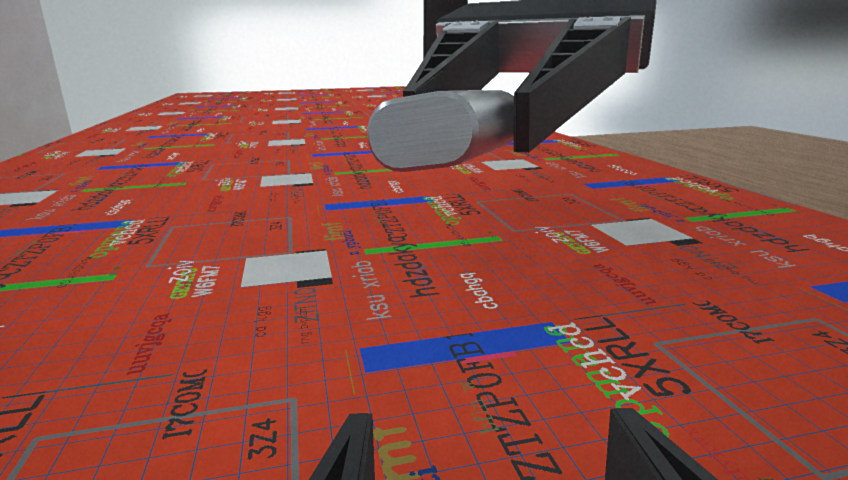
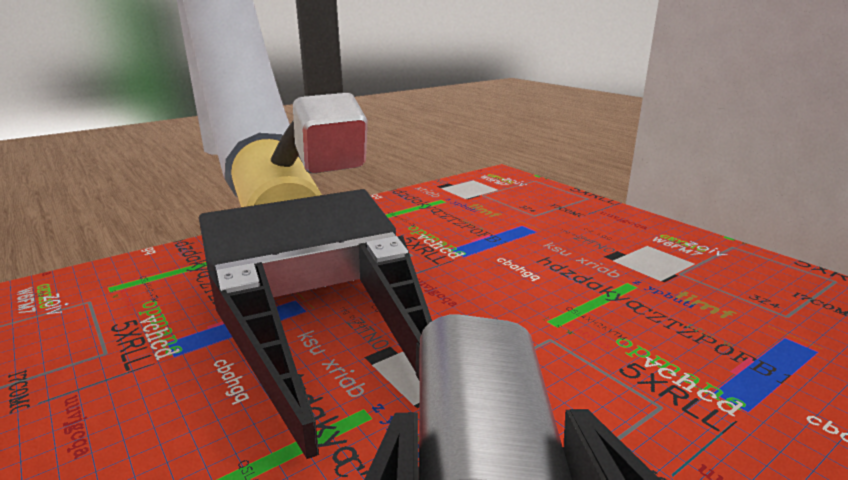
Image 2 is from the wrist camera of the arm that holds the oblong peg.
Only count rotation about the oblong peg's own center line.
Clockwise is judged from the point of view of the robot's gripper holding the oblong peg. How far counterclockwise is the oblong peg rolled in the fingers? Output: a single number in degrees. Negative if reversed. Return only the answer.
-9
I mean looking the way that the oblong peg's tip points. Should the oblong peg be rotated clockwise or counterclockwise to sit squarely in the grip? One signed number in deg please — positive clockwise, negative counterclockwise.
-9
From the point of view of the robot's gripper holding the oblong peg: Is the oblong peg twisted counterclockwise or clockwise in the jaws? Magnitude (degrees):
Clockwise, 9°
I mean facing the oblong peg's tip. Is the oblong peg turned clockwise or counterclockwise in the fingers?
Counterclockwise
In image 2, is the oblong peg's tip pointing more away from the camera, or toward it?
Away
